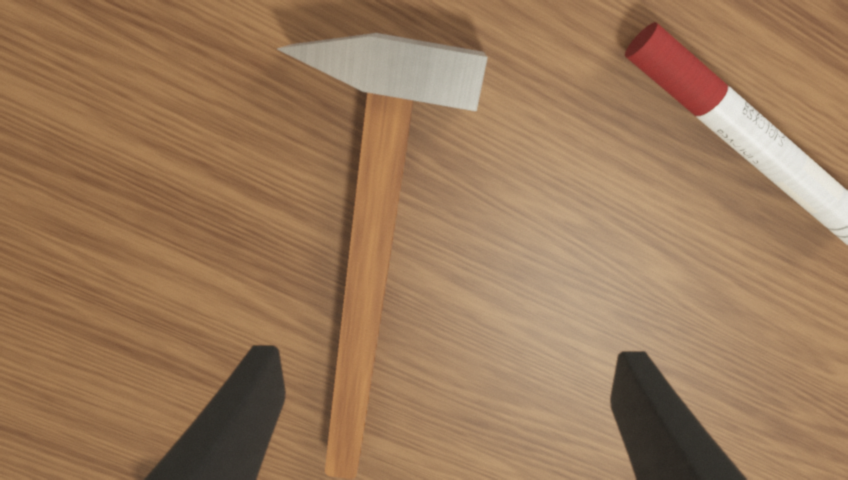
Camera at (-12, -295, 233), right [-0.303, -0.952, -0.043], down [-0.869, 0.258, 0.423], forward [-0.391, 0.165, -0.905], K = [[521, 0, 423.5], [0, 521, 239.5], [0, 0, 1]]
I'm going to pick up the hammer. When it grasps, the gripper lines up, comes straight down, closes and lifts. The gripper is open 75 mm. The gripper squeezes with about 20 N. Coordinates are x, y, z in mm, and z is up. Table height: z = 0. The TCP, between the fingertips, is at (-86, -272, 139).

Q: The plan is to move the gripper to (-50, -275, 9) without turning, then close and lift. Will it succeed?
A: Yes.
